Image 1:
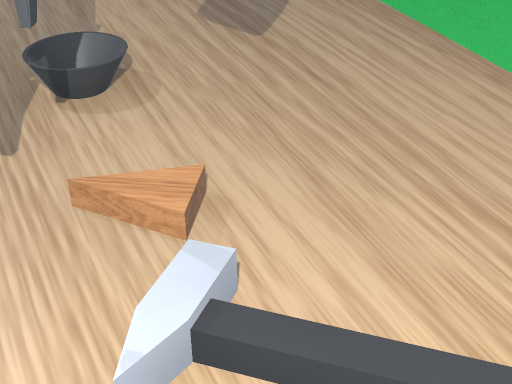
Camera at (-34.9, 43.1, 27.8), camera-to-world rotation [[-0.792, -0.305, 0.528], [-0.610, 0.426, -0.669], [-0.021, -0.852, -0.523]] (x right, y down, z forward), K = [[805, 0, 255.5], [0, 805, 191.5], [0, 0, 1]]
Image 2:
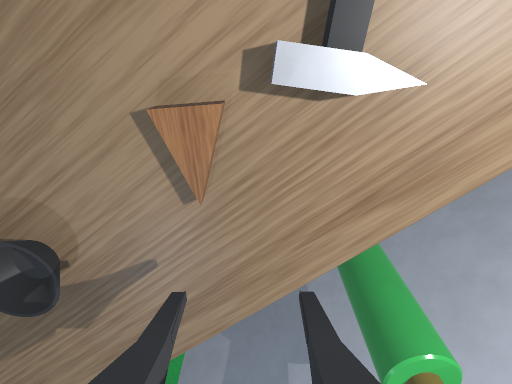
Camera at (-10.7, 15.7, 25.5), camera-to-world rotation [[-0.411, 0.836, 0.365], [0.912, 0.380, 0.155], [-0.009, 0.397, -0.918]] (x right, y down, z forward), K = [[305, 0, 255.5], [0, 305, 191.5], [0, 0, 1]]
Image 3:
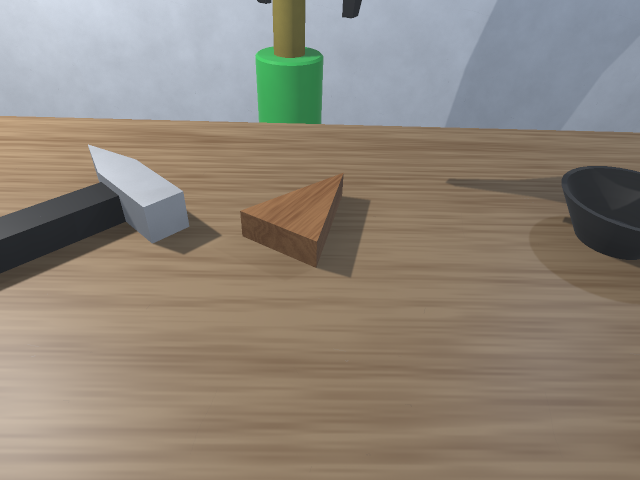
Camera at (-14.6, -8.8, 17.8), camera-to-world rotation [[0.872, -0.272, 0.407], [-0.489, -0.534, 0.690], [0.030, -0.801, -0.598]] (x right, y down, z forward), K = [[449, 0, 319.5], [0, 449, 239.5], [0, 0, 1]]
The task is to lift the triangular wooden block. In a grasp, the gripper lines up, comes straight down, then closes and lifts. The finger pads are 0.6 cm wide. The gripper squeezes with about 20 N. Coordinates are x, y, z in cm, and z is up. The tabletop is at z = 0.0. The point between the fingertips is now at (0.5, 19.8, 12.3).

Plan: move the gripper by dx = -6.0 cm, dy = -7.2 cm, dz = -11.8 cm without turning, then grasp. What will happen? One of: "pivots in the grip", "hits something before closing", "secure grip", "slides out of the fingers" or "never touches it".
hits something before closing
